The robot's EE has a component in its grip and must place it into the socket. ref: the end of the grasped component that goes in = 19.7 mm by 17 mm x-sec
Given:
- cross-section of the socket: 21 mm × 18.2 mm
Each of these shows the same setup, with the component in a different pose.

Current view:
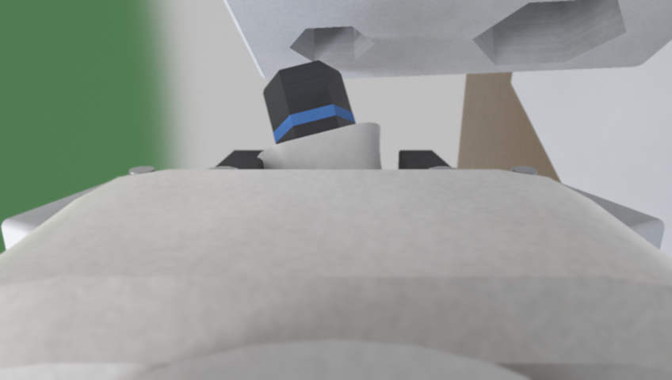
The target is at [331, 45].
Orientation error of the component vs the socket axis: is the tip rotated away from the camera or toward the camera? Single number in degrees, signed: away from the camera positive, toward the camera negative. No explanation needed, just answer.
2
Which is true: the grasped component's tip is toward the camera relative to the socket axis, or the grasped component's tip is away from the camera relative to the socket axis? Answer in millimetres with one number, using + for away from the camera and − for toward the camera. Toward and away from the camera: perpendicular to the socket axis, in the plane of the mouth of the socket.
2
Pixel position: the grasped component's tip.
[301, 79]

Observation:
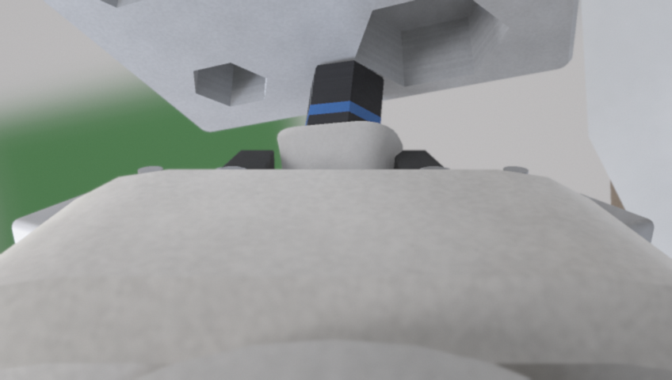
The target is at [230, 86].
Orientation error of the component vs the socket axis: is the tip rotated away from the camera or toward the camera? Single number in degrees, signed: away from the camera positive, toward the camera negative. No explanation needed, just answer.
-1
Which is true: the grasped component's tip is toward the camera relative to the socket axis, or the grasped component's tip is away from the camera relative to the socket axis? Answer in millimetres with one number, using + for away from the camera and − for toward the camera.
-7
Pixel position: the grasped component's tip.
[346, 81]

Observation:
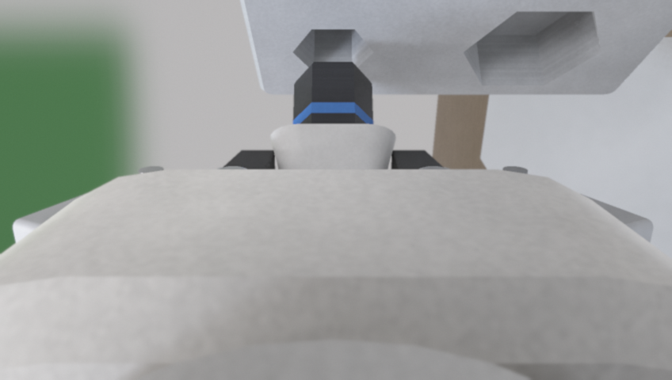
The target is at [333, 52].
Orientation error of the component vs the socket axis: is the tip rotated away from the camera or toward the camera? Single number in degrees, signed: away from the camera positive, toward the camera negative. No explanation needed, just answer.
0
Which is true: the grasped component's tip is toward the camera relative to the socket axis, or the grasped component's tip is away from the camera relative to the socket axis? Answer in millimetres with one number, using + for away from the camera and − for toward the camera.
0
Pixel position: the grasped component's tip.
[333, 80]

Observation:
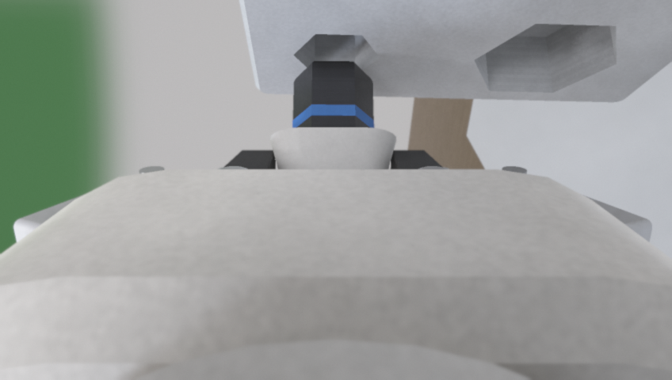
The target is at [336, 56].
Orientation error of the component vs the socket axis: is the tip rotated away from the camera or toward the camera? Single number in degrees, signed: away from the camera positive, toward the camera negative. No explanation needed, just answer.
0
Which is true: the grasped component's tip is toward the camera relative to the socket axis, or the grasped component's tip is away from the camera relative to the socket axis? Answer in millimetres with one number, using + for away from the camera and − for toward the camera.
5
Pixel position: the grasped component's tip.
[333, 78]
